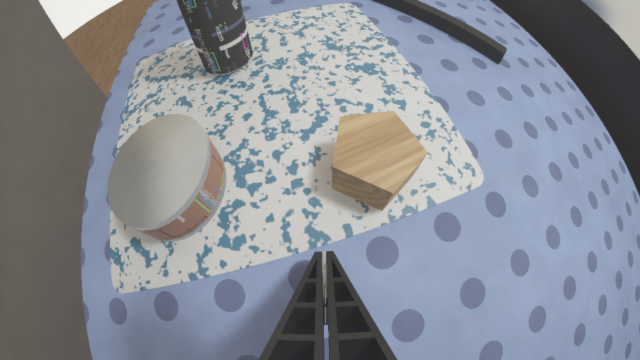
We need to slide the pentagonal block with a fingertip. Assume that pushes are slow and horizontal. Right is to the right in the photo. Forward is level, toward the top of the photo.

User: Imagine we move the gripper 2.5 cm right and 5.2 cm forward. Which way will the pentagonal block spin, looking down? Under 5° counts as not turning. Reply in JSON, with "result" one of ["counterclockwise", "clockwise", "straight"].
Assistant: {"result": "straight"}

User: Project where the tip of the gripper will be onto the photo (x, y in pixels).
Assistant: (364, 178)

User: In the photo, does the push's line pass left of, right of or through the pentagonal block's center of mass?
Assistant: Through it

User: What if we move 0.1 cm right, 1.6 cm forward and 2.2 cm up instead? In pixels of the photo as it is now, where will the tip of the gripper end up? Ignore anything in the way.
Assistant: (325, 226)

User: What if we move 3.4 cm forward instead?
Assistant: (324, 206)

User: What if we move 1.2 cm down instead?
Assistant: (324, 266)
